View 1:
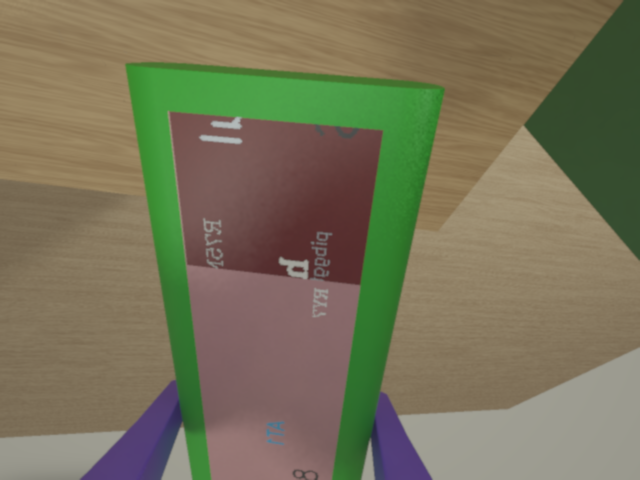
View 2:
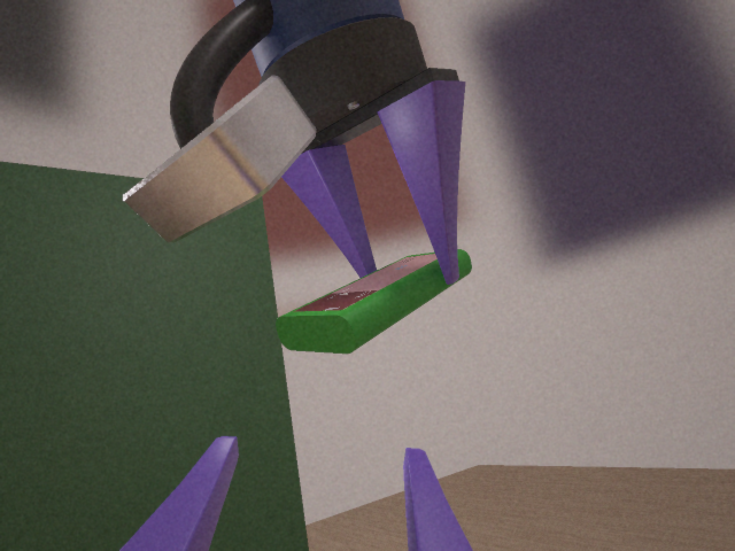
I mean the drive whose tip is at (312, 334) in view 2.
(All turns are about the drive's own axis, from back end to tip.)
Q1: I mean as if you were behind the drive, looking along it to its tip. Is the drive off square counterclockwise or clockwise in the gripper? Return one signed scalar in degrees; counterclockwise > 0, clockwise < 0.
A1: 5
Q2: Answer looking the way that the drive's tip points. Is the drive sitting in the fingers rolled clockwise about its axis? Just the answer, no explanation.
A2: No
